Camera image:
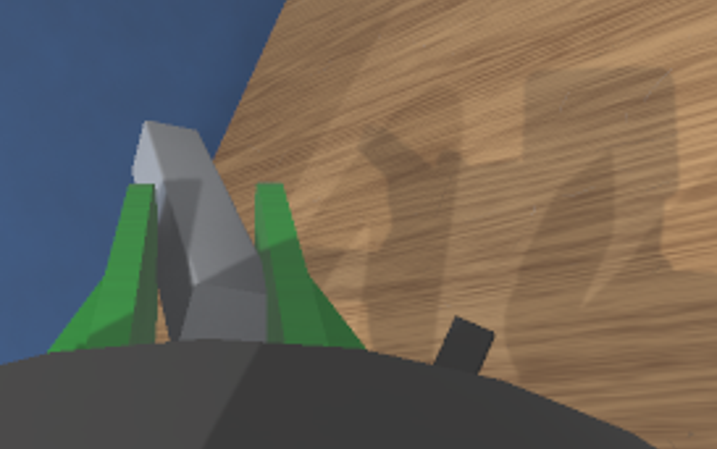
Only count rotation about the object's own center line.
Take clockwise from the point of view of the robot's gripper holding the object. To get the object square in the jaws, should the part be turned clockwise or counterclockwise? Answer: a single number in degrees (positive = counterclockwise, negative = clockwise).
15.0
